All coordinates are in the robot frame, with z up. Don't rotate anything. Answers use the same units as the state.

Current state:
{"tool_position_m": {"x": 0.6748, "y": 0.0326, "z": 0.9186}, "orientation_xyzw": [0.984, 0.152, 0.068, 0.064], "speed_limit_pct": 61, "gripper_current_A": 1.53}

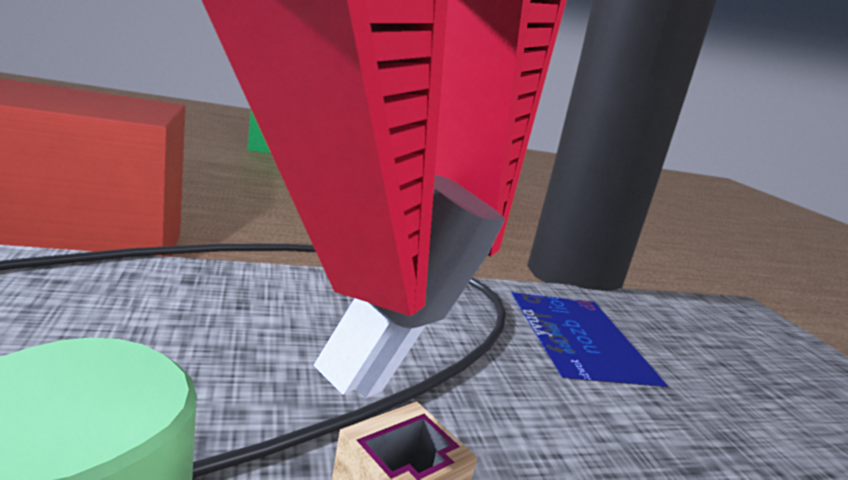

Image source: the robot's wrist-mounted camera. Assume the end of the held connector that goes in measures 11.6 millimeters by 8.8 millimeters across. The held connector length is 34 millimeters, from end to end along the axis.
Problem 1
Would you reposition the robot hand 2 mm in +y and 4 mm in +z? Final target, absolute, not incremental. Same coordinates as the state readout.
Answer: {"x": 0.6748, "y": 0.0346, "z": 0.9226}
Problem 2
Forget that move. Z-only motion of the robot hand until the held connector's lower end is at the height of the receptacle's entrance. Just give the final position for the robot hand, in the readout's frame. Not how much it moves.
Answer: {"x": 0.6748, "y": 0.0326, "z": 0.9100}
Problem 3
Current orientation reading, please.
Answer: [0.984, 0.152, 0.068, 0.064]
